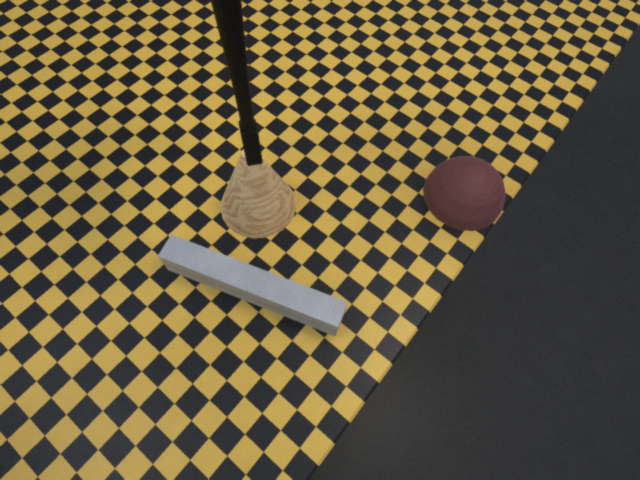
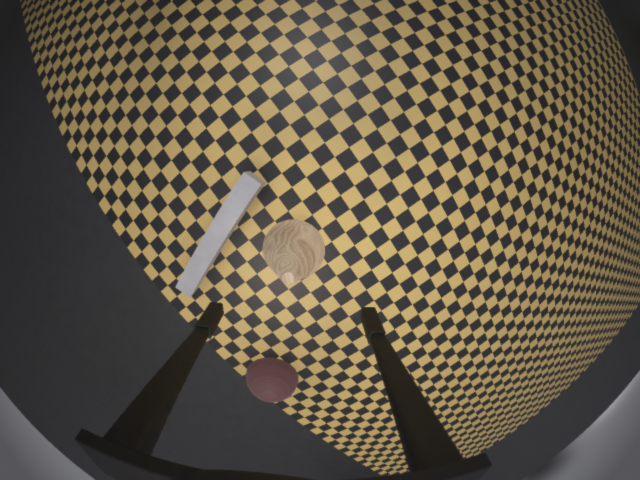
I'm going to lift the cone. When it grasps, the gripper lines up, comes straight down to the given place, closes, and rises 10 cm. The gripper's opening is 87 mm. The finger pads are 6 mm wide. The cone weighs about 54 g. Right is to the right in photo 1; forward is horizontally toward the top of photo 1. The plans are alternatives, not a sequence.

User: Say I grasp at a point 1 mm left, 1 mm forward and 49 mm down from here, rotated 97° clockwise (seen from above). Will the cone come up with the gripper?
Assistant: No

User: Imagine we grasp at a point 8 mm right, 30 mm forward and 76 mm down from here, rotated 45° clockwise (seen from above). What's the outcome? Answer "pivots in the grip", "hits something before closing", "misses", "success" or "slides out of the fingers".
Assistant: hits something before closing

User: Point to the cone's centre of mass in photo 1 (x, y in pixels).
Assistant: [255, 191]

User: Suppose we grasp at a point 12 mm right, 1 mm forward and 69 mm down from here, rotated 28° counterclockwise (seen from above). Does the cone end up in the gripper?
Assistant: No

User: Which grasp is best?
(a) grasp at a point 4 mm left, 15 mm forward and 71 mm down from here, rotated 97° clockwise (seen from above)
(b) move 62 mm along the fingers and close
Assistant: (b)

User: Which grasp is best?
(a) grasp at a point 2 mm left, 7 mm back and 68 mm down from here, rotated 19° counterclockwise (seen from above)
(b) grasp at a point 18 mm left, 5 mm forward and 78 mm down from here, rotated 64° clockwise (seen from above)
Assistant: (a)

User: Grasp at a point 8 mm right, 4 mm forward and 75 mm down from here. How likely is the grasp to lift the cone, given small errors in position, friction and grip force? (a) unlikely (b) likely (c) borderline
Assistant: c

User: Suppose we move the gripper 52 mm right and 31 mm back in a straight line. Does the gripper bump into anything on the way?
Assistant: No.

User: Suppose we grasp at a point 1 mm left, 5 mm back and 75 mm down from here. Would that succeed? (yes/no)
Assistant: yes

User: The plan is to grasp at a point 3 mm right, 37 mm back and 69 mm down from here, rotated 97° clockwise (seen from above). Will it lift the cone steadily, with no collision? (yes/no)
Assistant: no

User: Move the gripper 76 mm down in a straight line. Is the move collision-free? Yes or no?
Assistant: Yes

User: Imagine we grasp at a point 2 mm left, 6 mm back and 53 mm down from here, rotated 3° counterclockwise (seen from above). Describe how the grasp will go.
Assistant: It's held firmly, and lifts cleanly.
